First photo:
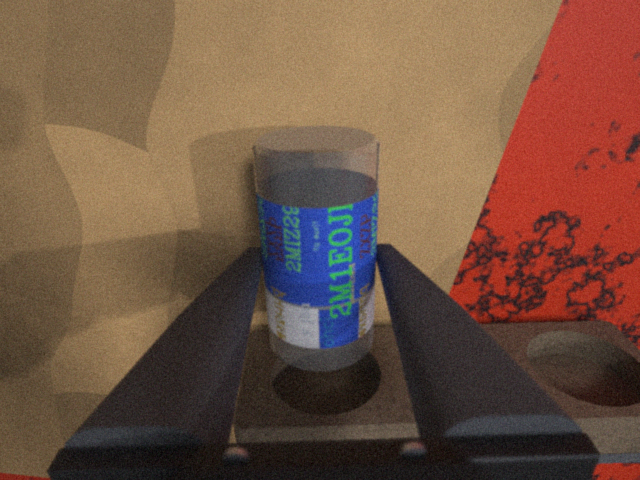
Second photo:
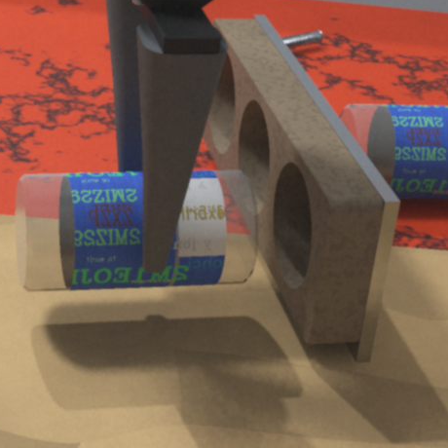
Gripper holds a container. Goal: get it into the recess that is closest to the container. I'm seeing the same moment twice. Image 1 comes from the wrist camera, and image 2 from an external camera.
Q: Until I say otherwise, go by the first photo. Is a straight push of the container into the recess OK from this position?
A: Yes. It's lined up and straight, so guide it straight in.

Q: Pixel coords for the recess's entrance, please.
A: [325, 372]

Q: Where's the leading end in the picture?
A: [321, 338]

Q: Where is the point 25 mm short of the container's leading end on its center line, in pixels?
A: [320, 292]

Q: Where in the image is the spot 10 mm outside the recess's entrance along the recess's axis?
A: [325, 355]

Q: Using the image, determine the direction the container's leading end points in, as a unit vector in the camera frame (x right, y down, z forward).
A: [0.02, 0.90, 0.44]

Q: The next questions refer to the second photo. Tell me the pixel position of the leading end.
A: [244, 226]

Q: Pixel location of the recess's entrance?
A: [291, 225]

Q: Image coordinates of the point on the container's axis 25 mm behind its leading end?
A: [184, 228]

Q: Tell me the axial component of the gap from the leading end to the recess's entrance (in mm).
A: 20.7

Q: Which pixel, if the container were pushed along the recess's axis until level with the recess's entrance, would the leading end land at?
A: [292, 225]

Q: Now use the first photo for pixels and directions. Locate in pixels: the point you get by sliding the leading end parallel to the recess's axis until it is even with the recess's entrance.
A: [322, 373]
